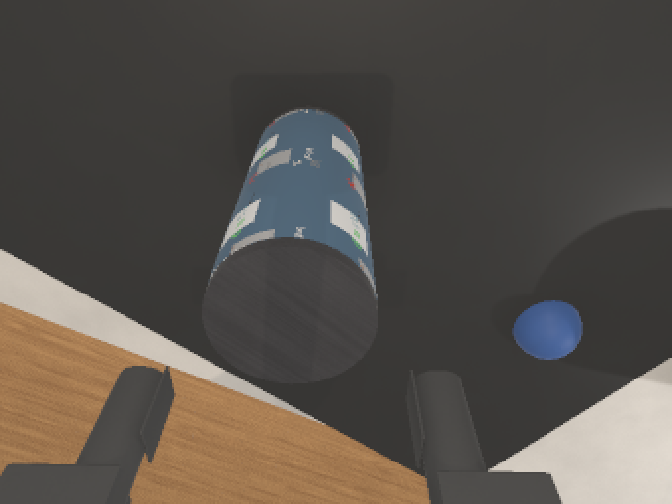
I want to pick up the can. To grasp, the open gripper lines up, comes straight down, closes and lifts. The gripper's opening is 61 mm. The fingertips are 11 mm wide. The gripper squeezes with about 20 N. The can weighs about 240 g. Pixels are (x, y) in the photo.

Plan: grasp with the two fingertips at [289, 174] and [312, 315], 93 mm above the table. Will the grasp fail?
No.
